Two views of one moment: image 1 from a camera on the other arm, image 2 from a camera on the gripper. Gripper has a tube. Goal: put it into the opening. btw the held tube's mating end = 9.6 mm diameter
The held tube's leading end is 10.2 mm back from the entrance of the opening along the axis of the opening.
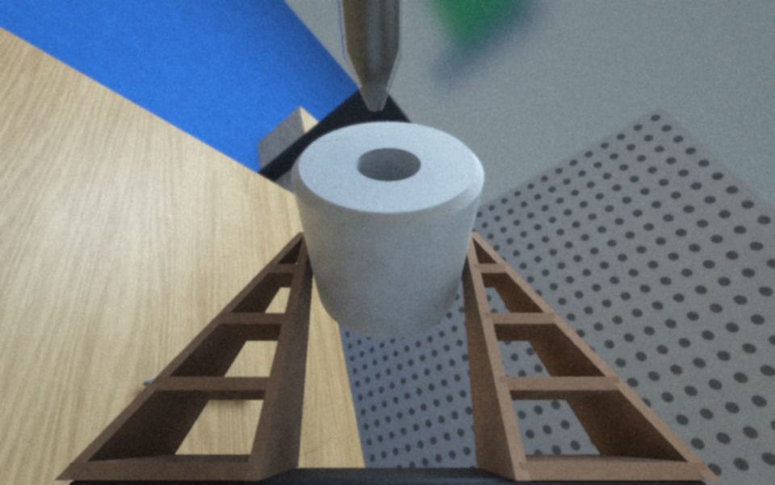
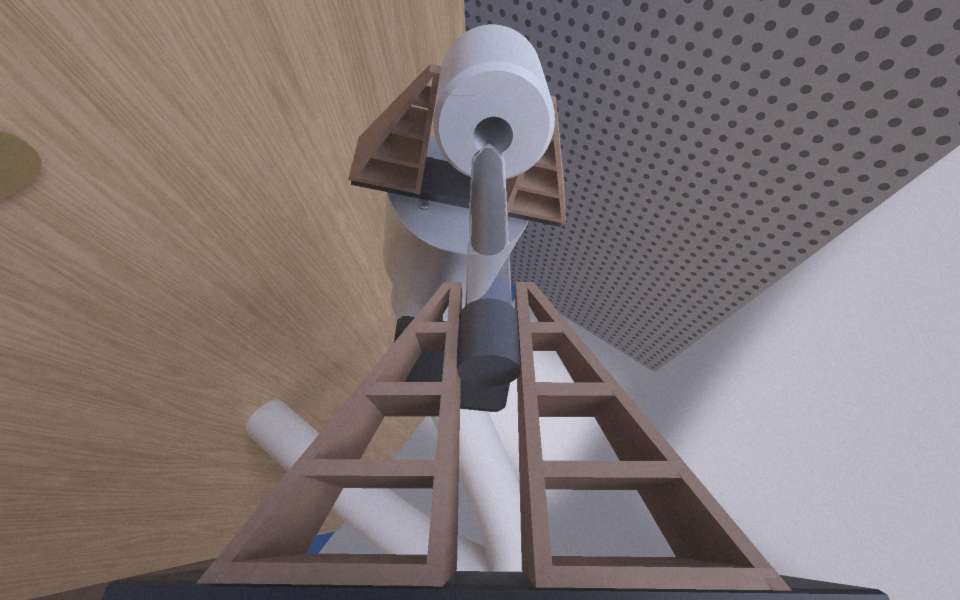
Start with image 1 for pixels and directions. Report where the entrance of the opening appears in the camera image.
(388, 163)
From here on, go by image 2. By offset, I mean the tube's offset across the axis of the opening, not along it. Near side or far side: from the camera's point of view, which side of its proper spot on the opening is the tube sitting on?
Near side
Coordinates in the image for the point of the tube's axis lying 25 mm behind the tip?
(488, 198)
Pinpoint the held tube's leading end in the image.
(488, 147)
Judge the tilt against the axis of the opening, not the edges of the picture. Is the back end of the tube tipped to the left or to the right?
left
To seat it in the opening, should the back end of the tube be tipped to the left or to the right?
right
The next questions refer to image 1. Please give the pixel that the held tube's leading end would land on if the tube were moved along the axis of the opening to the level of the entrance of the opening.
(376, 160)
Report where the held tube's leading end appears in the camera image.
(375, 108)
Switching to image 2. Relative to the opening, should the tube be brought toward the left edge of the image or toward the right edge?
It should be brought toward the right edge.
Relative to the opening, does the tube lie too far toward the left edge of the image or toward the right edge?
It lies too far toward the left edge.
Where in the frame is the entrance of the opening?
(493, 136)
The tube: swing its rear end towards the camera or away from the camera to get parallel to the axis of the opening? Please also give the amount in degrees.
1° towards
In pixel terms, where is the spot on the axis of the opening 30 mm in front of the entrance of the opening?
(497, 190)
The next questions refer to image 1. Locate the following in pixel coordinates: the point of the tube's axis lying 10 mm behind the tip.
(372, 44)
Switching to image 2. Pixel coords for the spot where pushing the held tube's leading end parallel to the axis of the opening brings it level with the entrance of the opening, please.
(487, 131)
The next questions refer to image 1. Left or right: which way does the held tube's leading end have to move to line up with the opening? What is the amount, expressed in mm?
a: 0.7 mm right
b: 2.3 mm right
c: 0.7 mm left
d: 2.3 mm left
b
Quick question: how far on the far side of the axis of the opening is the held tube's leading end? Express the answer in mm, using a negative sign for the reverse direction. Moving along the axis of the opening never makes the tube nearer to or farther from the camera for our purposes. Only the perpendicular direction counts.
1.3
